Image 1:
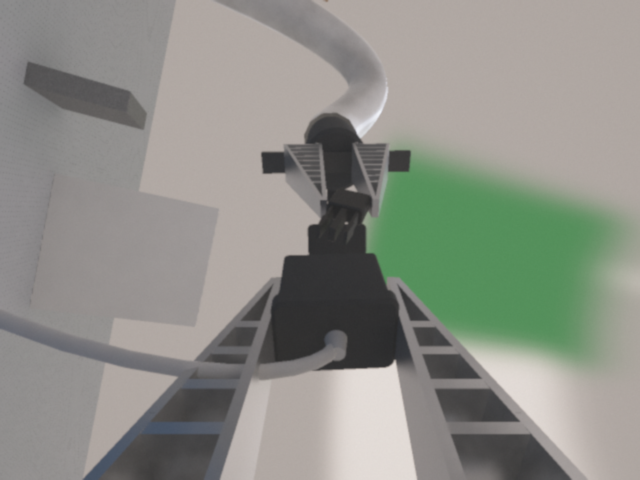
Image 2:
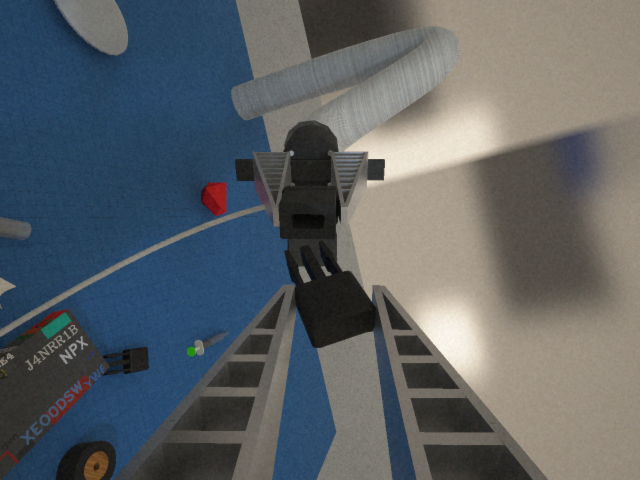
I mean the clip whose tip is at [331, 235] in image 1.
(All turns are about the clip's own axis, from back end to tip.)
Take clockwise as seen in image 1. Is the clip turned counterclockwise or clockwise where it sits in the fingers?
clockwise

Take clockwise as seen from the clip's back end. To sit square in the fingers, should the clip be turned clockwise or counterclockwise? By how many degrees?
6° clockwise

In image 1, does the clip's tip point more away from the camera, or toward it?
toward
